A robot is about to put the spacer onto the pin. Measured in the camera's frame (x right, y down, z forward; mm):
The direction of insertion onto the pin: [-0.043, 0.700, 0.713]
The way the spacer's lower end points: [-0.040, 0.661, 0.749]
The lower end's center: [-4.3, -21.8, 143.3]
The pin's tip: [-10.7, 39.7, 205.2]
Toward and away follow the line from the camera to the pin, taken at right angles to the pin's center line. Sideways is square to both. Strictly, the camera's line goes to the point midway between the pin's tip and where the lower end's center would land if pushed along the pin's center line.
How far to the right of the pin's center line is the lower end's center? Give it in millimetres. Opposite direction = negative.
+2.7

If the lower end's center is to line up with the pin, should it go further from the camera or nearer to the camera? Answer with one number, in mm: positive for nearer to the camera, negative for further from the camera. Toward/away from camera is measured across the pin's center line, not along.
+0.5

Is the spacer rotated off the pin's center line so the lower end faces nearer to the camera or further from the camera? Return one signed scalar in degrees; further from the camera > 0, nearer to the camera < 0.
+3
